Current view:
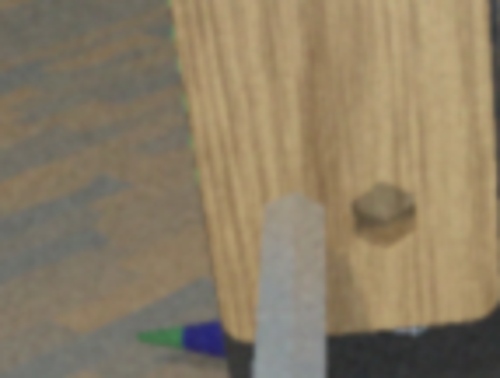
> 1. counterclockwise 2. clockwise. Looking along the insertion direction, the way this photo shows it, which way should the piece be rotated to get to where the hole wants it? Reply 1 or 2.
1
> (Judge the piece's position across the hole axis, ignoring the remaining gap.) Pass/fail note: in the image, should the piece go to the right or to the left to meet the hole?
To the right
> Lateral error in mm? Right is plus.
-12.0 mm
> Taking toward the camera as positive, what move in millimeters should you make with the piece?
-3.5 mm
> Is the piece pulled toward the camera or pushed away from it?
pulled
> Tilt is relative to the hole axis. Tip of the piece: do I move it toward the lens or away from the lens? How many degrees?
Away from the lens, 8°
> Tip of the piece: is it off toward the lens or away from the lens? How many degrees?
Toward the lens, 8°
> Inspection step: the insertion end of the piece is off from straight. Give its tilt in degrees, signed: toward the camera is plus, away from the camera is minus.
8°
